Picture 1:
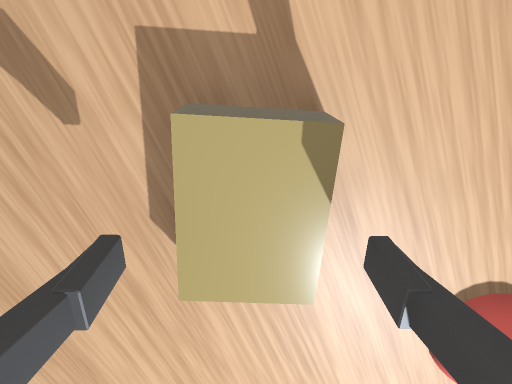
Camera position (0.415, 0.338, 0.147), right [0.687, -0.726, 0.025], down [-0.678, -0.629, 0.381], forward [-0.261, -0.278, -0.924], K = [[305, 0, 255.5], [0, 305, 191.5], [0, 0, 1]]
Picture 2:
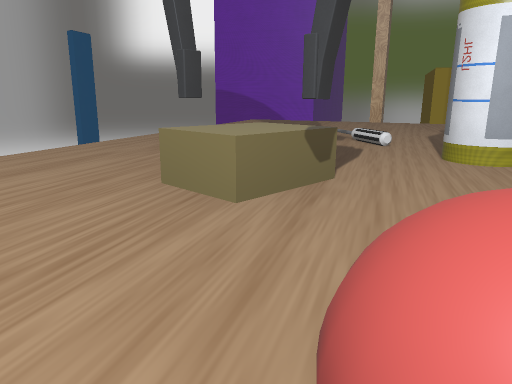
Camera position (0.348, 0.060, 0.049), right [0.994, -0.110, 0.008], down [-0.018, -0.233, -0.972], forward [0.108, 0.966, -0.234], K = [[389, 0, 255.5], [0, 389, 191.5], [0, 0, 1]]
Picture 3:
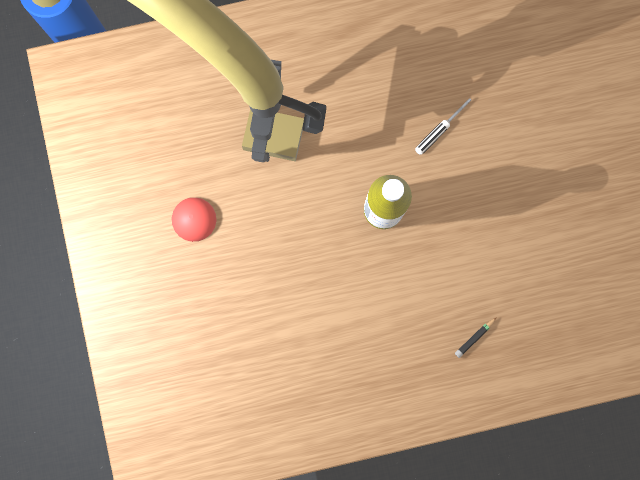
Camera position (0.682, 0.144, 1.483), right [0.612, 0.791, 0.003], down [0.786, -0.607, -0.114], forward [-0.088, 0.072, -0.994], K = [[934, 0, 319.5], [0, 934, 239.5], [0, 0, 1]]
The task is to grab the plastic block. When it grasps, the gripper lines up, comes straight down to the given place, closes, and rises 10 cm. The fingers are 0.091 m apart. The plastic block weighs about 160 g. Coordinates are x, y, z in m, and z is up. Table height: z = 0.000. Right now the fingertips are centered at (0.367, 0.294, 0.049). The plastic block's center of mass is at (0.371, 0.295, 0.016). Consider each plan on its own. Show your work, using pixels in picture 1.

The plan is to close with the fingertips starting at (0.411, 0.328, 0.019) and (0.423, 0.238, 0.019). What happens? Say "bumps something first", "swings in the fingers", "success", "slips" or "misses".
Open fingertips: (258, 90) and (414, 209)
Their height above the table: 0.019 m
Way in: clear.
The fingers overlap it by 0.013 m from their tips.
They meet a corner or a slope.
That's too steep for friction to hold.
Answer: slips

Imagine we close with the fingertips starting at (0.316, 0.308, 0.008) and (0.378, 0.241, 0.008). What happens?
Open fingertips: (162, 252) and (331, 252)
Their height above the table: 0.008 m
Way in: clear.
The fingers overlap it by 0.025 m from their tips.
Width at the pads: 0.064 m
Once gripped, the pads press on it head-on.
Weight: about 160 g
Center of mass: (251, 206), 0.031 m horizontally from the middle of where it's gripped
The pads can hold that.
Answer: It's held firmly, and lifts cleanly.

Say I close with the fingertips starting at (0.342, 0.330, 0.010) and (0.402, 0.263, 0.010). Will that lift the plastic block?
Open fingertips: (156, 195) and (341, 198)
Their height above the table: 0.010 m
Way in: clear.
The fingers overlap it by 0.023 m from their tips.
Width at the pads: 0.064 m
Once gripped, the pads press on it head-on.
Weight: about 160 g
Center of mass: (251, 206), 0.002 m horizontally from the middle of where it's gripped
The pads can hold that.
Answer: Yes.
